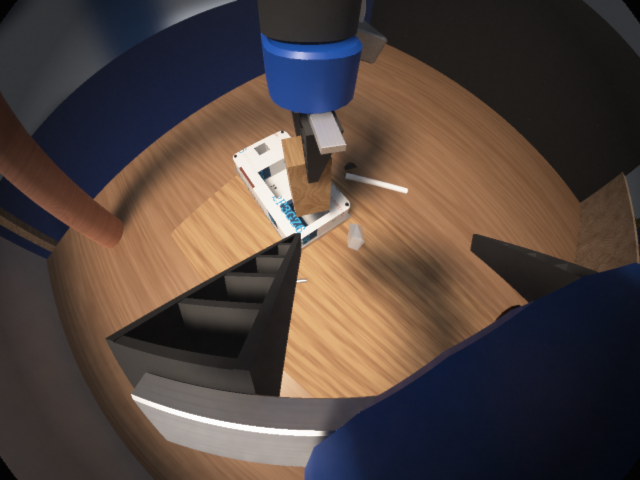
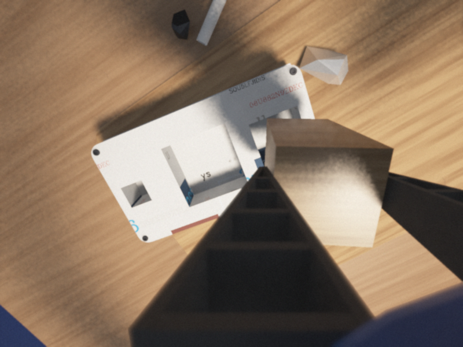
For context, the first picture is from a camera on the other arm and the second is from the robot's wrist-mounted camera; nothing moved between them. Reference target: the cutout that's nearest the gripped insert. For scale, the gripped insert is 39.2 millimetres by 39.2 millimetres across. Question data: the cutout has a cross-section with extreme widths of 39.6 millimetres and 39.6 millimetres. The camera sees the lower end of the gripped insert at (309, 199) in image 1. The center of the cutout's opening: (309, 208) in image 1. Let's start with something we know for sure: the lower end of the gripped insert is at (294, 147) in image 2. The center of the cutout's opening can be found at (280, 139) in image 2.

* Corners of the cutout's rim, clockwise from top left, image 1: (288, 204), (313, 190), (330, 211), (305, 227)
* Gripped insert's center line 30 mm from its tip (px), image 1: (308, 184)
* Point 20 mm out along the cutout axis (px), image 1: (309, 200)
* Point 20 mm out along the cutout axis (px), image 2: (286, 143)
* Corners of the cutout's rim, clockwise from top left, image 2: (248, 124), (297, 105), (311, 152), (265, 170)
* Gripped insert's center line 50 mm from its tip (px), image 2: (308, 170)
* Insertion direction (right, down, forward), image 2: [0.00, -0.30, 0.95]
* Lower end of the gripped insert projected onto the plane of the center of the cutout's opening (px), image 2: (285, 140)
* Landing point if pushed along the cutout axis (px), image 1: (309, 211)
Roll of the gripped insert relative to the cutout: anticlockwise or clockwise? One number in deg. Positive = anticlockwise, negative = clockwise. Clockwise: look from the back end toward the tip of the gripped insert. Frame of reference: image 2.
-21
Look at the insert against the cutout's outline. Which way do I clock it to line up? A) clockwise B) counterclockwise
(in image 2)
B
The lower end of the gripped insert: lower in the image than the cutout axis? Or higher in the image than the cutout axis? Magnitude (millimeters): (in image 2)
Lower, 1 mm
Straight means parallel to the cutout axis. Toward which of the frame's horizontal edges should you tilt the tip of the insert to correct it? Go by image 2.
Toward the bottom edge
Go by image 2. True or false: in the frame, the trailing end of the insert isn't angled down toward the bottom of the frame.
False
